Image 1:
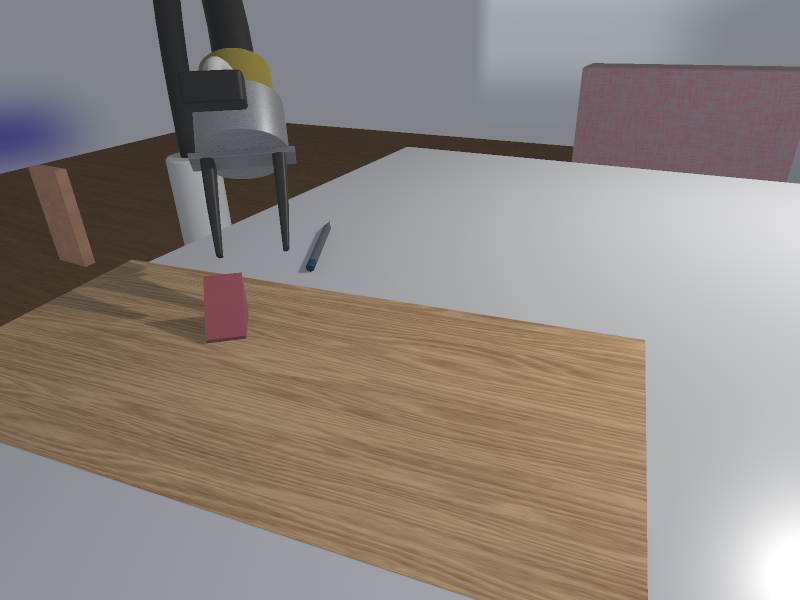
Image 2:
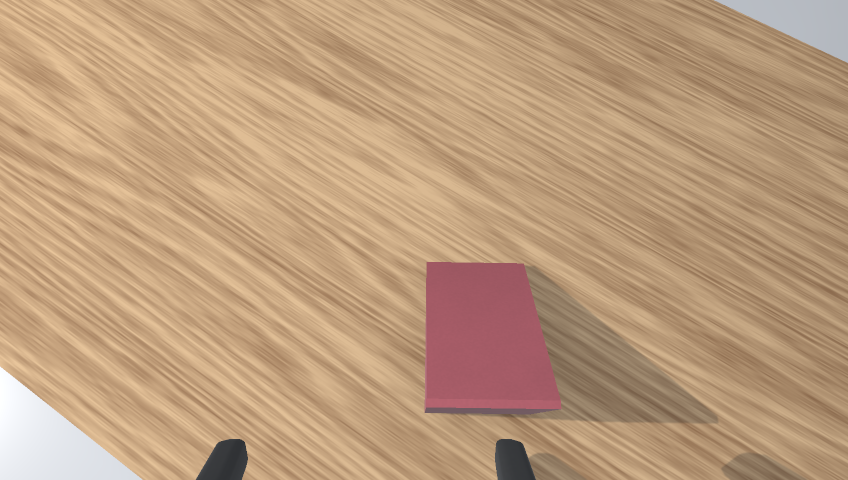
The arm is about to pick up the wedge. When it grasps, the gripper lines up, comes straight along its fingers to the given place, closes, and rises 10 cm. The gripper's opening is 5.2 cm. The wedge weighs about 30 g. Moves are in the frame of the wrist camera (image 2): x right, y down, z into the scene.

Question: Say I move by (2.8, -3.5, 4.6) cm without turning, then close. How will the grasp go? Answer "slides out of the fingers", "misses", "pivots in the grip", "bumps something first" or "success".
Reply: misses

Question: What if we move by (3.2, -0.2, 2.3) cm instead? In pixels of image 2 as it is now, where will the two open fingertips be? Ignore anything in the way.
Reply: (403, 406) and (610, 406)

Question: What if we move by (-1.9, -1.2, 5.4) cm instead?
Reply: (241, 344) and (409, 344)

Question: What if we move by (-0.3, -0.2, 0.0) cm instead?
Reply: (234, 443) and (482, 443)
